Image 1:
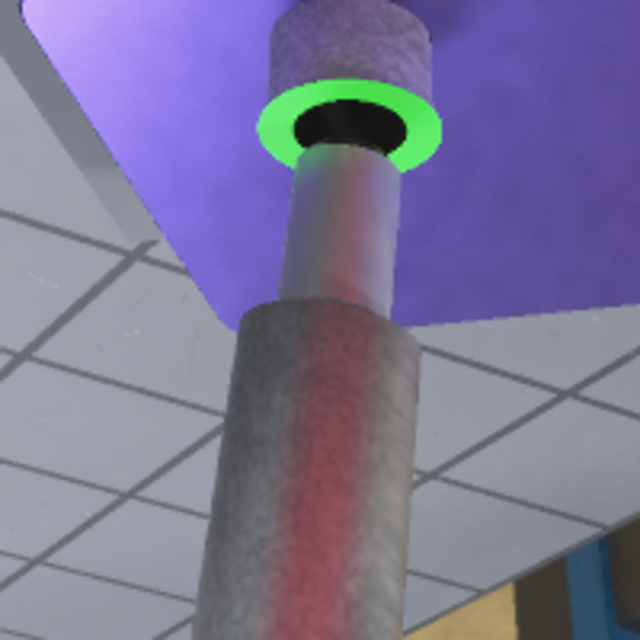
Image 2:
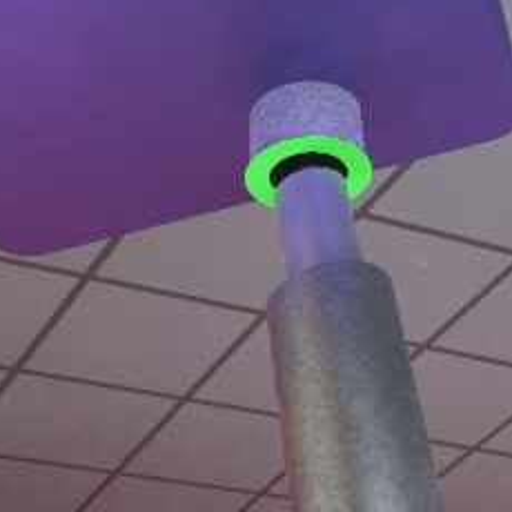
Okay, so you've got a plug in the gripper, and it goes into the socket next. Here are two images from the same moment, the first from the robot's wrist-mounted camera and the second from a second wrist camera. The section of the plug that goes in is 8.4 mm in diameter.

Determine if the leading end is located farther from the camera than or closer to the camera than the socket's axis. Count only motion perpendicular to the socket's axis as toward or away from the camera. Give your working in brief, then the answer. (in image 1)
Image 1: leading end at (350, 155), socket at (349, 130)
Image 2: leading end at (308, 182), socket at (308, 175)
Let g be the gap along the axis, d the offset away from image 1's camera, and s the offset to the right in image 1
s ≈ 0.0 mm
In image 1 it looks 1.8 mm out along the axis: 0.86 g + 0.51 d = 1.8
In image 2 it looks 0.7 mm out along the axis: 0.84 g - 0.54 d + 0.02 s = 0.7
Solving: g = 1.5 mm, d = 1.0 mm
Answer: farther
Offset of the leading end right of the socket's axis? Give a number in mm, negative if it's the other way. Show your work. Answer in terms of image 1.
Leading end at (350, 155), socket at (349, 130)
Gap along the axis ≈ 1.5 mm
Pushed straight in, it lands at (350, 137)
Its miss has a component of 0.2 px right
Scale that way ≈ 12.56 px/mm
Offset = 0.2 / 12.56 = 0.0 mm
Answer: 0.0
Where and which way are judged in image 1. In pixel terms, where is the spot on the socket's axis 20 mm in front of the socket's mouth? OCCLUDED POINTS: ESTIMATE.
(351, 398)
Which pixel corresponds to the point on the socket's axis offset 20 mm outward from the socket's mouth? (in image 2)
(318, 355)
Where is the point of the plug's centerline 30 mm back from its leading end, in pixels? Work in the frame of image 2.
(360, 468)
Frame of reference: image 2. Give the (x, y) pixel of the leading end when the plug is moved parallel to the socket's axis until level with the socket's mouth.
(308, 170)
